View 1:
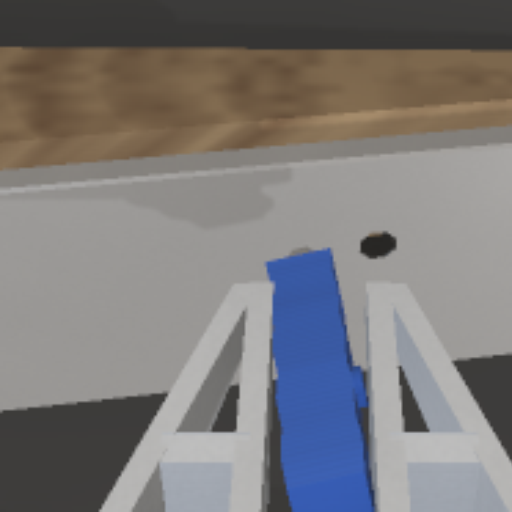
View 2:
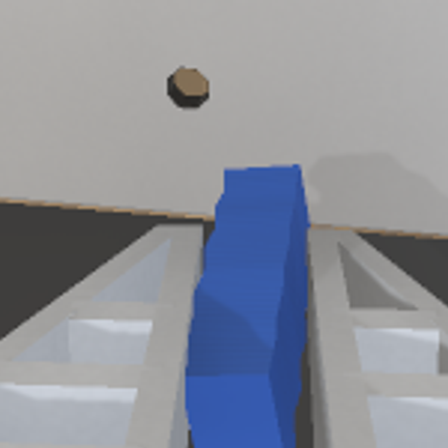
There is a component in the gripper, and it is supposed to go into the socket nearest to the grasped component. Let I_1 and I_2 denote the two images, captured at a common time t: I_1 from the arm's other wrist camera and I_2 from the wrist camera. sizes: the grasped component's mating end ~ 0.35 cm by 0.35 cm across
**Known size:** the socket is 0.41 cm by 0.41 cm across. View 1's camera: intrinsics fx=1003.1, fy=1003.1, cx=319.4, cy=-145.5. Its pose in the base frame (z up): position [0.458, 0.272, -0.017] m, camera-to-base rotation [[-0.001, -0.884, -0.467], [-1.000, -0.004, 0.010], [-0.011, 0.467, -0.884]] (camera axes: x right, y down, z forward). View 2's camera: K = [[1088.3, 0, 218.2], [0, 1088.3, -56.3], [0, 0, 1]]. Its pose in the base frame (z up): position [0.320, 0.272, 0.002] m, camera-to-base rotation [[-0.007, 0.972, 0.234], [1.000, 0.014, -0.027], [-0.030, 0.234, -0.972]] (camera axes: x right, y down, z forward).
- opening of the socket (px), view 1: [378, 245]
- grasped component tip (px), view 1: [302, 260]
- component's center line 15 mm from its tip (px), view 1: [316, 370]
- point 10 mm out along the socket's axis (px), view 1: [393, 317]
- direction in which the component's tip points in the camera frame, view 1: [-0.11, -0.33, 0.94]
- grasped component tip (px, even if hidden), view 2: [275, 183]
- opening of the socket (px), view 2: [188, 88]
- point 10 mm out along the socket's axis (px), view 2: [168, 126]
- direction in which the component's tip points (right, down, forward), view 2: [0.15, -0.37, 0.92]
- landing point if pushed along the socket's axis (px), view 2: [282, 155]
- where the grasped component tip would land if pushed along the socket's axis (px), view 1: [296, 213]
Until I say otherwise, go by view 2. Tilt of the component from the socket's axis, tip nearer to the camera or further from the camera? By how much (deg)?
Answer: 8° nearer
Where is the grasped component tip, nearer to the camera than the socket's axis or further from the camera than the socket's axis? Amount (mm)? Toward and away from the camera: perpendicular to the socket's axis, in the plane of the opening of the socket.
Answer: 3.1 mm further
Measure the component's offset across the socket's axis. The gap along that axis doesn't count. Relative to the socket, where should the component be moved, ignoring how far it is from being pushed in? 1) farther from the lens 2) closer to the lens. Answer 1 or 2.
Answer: 2
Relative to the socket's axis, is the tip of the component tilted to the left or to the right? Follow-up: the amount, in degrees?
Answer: 3° left
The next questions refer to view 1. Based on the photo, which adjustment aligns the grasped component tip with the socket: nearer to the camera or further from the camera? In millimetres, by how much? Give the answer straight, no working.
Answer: 7.7 mm further
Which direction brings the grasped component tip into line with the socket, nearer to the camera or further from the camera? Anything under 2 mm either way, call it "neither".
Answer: further
